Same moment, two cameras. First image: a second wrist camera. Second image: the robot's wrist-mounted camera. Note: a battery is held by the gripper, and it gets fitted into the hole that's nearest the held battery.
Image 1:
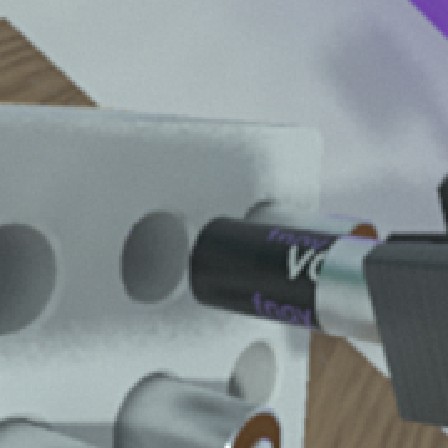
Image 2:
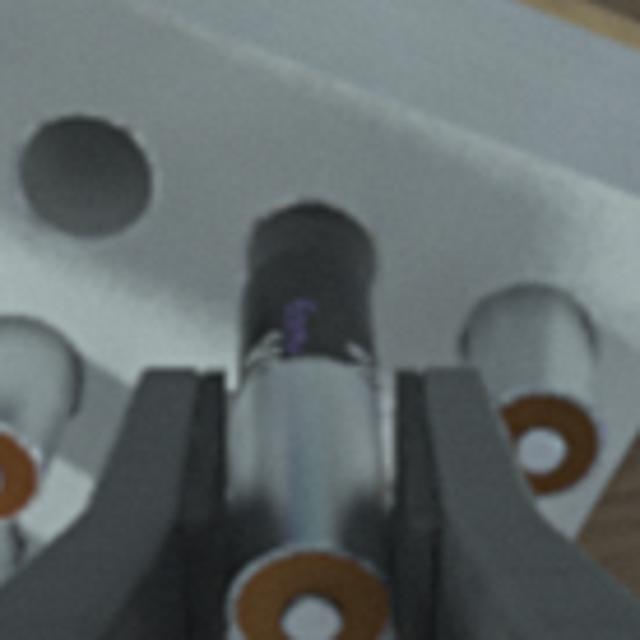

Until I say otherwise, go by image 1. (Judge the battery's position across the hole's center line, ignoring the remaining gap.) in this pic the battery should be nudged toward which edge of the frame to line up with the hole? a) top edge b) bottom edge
b

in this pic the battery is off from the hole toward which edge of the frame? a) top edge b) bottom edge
a

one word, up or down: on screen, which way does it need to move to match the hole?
down

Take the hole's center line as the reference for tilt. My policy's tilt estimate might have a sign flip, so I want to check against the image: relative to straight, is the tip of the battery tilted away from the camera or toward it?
The tip is tilted toward the camera.
